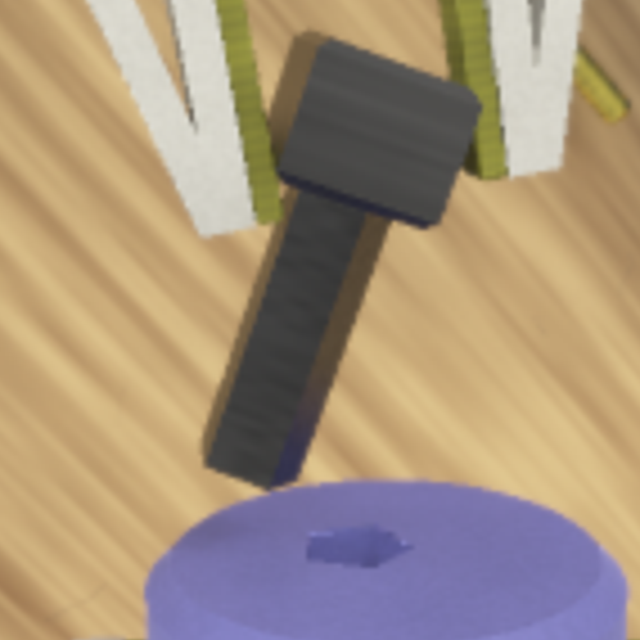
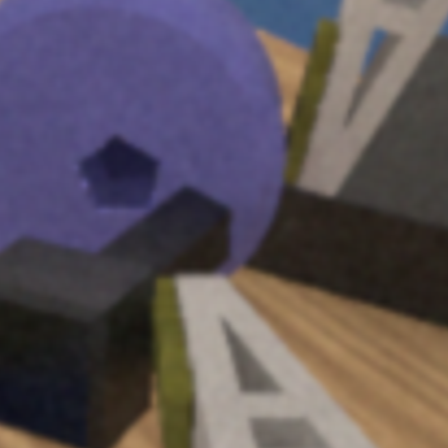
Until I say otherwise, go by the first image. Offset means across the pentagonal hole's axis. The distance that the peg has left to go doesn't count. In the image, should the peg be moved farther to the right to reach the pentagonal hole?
Yes
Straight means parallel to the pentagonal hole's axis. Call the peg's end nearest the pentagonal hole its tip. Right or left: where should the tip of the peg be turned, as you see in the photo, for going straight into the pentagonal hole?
right
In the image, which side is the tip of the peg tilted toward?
Left
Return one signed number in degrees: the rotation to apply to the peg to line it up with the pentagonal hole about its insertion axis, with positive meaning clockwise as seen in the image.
12
